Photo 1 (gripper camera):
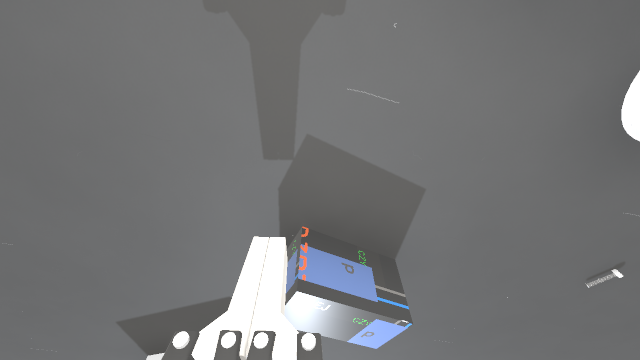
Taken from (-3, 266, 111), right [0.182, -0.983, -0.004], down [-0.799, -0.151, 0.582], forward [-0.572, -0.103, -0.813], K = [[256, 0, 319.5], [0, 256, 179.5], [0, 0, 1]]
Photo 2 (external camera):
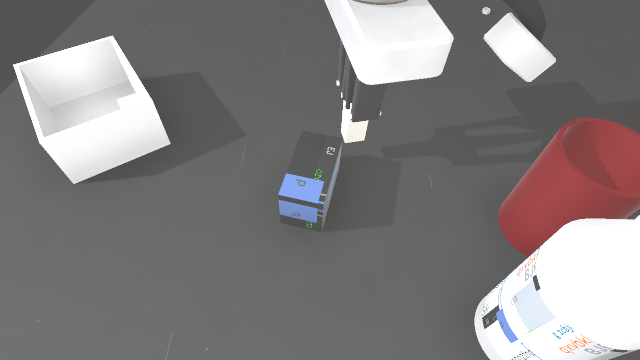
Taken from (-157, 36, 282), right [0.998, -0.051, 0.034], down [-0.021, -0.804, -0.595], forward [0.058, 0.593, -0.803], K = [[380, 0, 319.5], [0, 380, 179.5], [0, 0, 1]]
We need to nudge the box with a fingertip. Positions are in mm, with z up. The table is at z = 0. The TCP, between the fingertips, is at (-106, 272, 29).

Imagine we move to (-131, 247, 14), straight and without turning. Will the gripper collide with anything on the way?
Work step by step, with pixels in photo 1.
Path of the gripper's tip: (271, 249) to (313, 260)
Height above the table: 29 mm to 14 mm
After 9 mm, a finger hits the box at (296, 292).
Answer: Yes.
